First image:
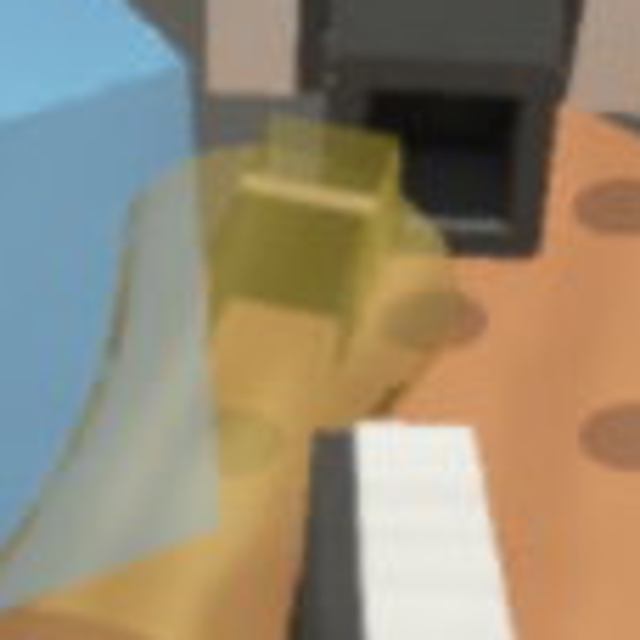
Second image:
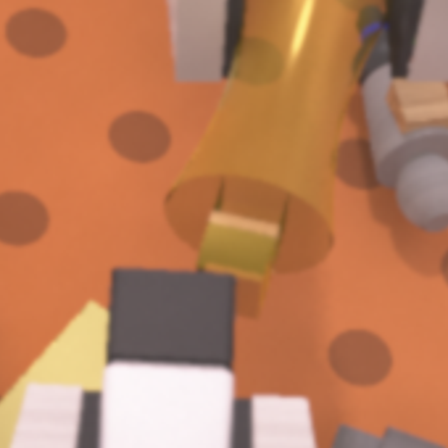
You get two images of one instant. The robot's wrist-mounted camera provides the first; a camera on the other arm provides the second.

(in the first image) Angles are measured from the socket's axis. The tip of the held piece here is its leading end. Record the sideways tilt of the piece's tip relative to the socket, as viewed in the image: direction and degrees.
Right, 12°
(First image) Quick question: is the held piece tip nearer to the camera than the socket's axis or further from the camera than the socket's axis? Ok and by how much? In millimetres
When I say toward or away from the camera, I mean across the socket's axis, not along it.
0 mm
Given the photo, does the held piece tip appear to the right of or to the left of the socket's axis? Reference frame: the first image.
left
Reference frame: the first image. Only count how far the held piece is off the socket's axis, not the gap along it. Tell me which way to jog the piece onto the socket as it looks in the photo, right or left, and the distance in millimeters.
Right, 5 millimeters
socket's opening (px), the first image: (437, 160)
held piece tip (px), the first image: (332, 179)
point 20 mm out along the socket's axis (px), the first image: (432, 403)
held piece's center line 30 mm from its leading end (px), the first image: (165, 559)
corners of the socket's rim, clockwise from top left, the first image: (368, 92), (518, 100), (504, 226), (358, 218)
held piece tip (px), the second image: (227, 294)
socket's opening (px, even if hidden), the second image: (172, 304)
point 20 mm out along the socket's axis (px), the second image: (181, 136)
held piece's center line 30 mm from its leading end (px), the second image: (296, 63)
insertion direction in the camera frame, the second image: [-0.04, 0.92, -0.39]
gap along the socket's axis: 2 mm
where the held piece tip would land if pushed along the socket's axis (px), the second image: (226, 309)
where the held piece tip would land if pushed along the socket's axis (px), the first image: (333, 160)
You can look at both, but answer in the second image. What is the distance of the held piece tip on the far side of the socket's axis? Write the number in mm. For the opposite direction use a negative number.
0
